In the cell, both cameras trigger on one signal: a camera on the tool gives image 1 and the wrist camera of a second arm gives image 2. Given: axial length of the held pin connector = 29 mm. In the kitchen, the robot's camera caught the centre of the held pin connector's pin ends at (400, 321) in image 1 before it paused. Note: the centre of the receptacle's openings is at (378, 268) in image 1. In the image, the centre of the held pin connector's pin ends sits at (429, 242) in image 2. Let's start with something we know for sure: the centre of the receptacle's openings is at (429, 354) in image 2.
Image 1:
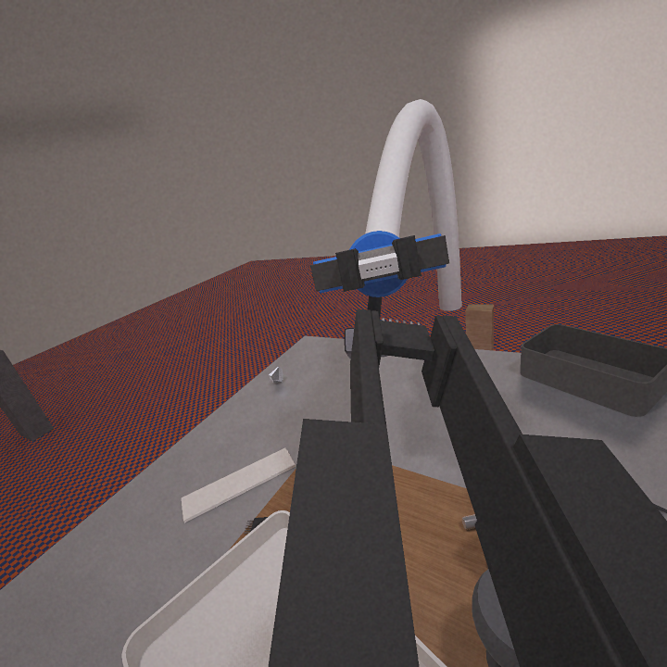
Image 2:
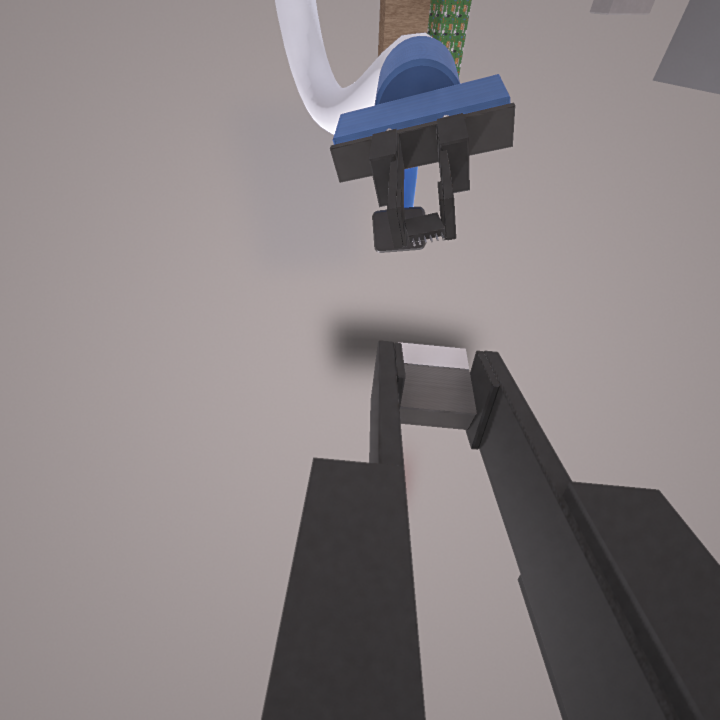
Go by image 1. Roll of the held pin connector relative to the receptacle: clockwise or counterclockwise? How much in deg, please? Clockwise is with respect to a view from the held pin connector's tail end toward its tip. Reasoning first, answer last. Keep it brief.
Across its tip, its midline runs from (382, 319) to (419, 323)
Matched to the receptacle, that would run from (382, 324) to (419, 318)
So it's rolled about 18° clockwise
Answer: 18° clockwise
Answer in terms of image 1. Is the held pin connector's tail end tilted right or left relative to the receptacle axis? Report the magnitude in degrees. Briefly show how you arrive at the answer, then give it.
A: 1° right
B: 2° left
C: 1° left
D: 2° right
Tip at (400, 321)
20 mm back along its center line: (403, 340)
If it were straight, that would be at (407, 349)
The difference has a component of 2.4 px left
At about 3.24 px/mm, that's 2.4 / 3.24 = 0.7 mm
Its tail end leans asin(0.7 / 20) = 2° that way, so its tip points right
Answer: B
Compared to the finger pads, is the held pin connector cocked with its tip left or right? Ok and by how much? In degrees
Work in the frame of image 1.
7° right
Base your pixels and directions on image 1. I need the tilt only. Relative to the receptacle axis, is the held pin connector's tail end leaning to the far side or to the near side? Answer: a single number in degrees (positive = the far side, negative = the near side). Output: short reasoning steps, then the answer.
Tip at (400, 321)
20 mm back along its center line: (403, 340)
If it were straight, that would be at (407, 349)
The difference has a component of 8.9 px to the near side
At about 2.72 px/mm, that's 8.9 / 2.72 = 3.3 mm
Its tail end leans asin(3.3 / 20) = 9° that way, so its tip points to the far side
Answer: -9
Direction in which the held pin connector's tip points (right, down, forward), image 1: [0.14, -0.34, 0.93]
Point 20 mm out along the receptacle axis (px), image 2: (425, 312)
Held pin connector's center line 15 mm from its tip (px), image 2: (424, 229)
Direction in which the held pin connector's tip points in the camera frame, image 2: [-0.01, 0.63, -0.78]
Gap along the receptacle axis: 68.0 mm
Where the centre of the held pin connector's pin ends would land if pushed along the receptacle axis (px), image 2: (441, 357)
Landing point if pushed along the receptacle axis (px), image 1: (386, 264)
